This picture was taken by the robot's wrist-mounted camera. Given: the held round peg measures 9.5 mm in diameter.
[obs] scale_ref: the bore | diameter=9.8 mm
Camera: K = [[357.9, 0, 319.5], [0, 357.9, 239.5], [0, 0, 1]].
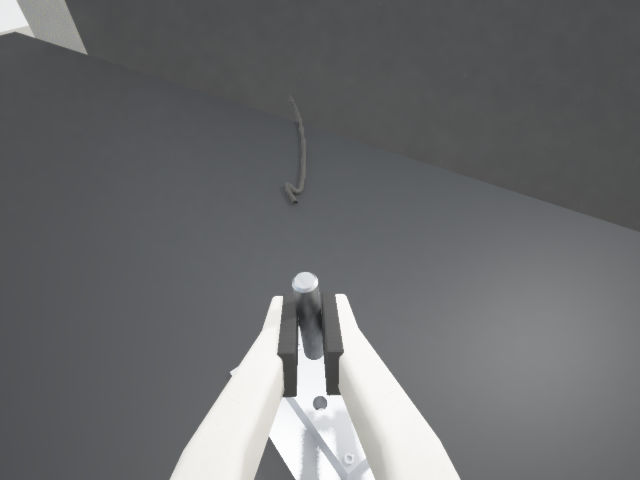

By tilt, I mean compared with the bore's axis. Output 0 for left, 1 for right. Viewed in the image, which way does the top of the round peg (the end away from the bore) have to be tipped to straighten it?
1

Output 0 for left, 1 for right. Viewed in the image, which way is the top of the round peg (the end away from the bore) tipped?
0

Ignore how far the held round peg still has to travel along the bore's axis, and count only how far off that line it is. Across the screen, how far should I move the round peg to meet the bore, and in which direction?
3.2 mm to the right

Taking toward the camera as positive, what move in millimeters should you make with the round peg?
-8.8 mm

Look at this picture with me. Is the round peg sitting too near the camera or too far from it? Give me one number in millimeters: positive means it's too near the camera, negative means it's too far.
+8.8 mm

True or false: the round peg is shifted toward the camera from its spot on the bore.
True
